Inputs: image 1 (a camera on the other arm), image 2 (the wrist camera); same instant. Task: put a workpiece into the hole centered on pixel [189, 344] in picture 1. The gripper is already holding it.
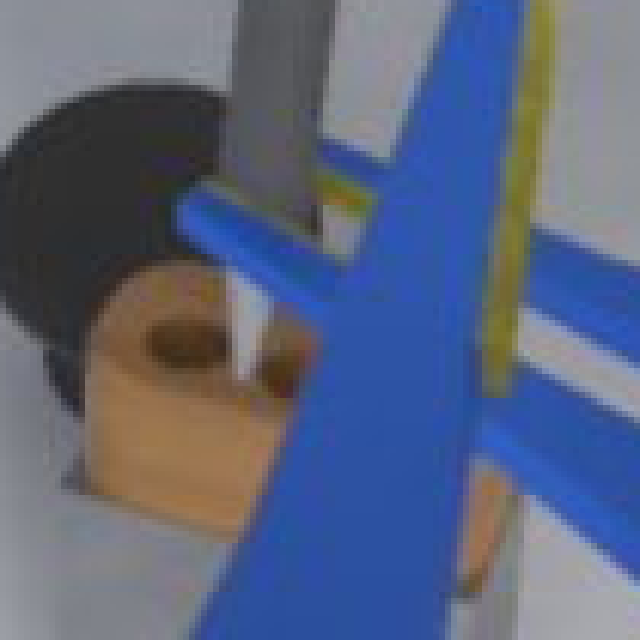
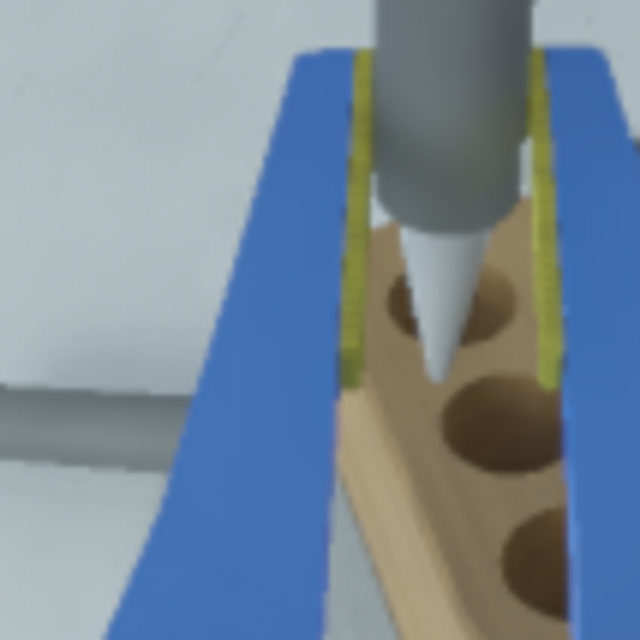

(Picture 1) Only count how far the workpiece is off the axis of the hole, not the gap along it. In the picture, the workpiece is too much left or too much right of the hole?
Too much right

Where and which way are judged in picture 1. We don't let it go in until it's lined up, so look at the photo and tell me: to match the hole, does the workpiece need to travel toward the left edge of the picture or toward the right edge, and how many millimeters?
Toward the left edge, 8.0 mm

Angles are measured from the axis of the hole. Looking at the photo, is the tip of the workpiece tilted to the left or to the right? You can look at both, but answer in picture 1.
To the left.

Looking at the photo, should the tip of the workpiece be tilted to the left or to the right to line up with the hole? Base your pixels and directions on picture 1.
To the right.

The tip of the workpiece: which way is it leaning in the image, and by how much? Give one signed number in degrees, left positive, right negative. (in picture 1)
2°

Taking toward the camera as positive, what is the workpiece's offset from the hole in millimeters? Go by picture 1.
7.5 mm
